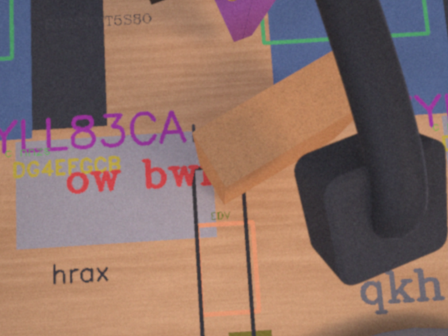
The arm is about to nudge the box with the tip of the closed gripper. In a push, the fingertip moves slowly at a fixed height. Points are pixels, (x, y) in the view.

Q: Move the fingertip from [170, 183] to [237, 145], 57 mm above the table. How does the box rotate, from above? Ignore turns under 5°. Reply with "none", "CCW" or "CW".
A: none
